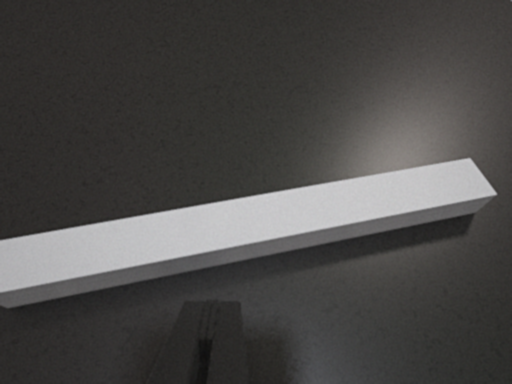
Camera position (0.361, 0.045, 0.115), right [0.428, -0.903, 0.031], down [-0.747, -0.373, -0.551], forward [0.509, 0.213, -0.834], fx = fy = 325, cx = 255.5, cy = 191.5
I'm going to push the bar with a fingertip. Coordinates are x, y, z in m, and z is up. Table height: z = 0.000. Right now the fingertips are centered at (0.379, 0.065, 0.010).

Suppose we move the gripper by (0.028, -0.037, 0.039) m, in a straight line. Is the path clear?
Yes

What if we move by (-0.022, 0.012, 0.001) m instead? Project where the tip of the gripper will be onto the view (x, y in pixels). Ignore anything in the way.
(136, 366)

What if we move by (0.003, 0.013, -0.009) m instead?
(186, 294)

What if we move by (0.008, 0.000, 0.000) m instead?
(224, 289)

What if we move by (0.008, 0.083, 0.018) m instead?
(3, 163)
